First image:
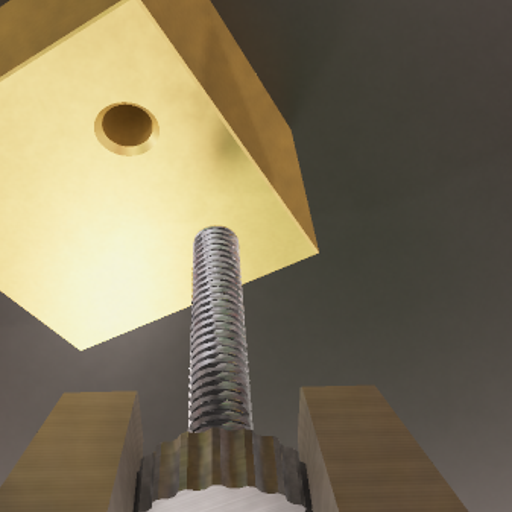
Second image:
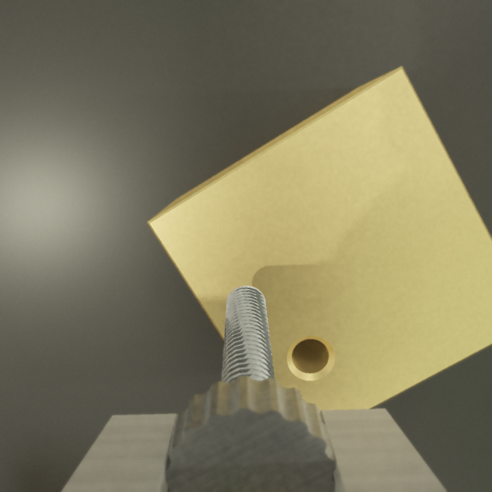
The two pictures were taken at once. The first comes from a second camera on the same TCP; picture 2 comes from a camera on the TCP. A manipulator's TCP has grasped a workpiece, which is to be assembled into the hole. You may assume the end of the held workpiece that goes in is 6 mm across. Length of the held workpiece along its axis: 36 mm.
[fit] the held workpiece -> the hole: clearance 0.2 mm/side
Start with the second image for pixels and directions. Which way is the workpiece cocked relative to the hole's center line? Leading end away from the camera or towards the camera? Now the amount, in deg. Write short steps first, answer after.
If it were straight, the workpiece would be seen about 18° from end-on
It's seen about 24° from end-on
Its back end leans 24 - 18 = 6° away from the camera, so its leading end points towards the camera
Final answer: towards, 6°

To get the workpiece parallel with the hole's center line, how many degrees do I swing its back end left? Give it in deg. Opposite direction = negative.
0

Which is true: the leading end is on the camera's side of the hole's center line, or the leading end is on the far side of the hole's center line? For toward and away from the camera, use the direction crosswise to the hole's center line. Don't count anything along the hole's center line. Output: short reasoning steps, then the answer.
The second image: leading end at [246, 302], hole at [310, 358]
The first image: leading end at [215, 242], hole at [126, 130]
Let g be the gap along the axis, d the offset away from the second image's camera, and s the offset to the right in the second image
s ≈ -8.8 mm
In the second image it looks -10.1 mm out along the axis: 0.42 g + 0.9 d + 0.11 s = -10.1
In the first image it looks 12.4 mm out along the axis: 0.57 g - 0.77 d + 0.29 s = 12.4
Solving: g = 7.7 mm, d = -13.7 mm
Final answer: camera's side

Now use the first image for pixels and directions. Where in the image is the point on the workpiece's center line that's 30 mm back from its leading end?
[221, 463]

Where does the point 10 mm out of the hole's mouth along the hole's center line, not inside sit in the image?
[119, 181]

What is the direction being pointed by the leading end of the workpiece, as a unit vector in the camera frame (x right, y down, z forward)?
[-0.02, -0.58, 0.82]

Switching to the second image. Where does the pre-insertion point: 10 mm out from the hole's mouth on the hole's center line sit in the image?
[318, 386]

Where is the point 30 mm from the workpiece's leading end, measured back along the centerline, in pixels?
[249, 435]

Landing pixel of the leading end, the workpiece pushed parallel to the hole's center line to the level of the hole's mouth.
[246, 288]

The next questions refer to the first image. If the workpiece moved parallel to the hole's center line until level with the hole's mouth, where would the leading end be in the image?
[214, 202]
